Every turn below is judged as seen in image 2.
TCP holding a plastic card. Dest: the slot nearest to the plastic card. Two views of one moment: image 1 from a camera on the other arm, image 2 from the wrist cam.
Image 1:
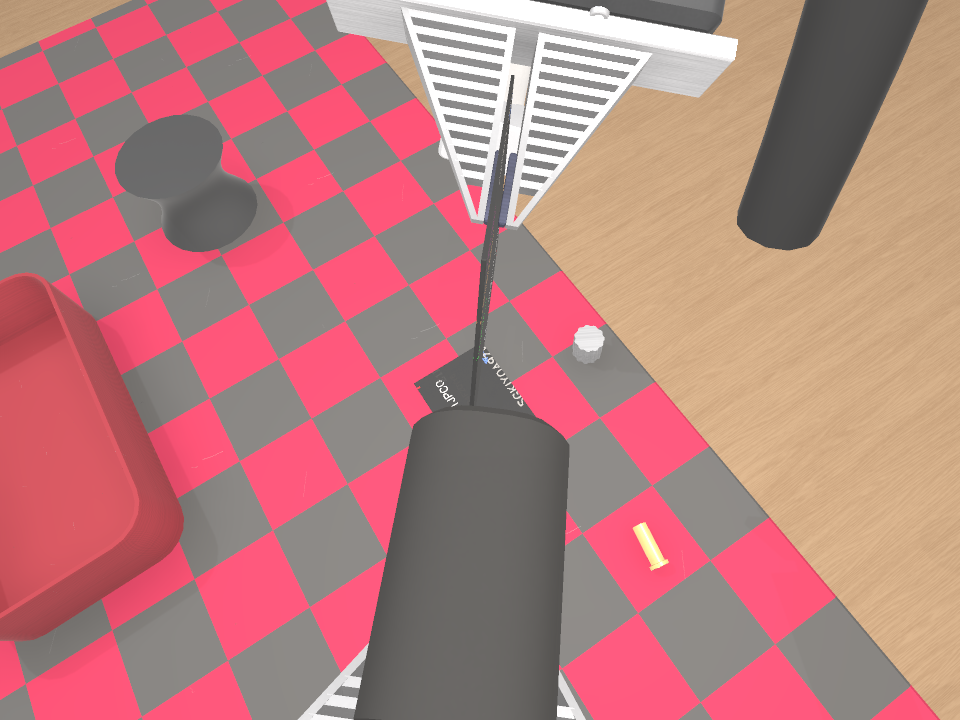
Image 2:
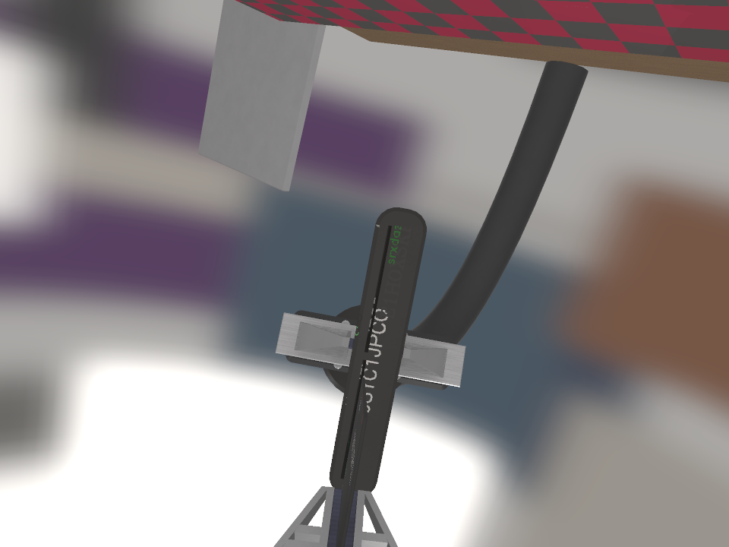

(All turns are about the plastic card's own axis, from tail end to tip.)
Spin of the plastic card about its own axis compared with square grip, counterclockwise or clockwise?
Clockwise
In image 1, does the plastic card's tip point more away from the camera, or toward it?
Toward
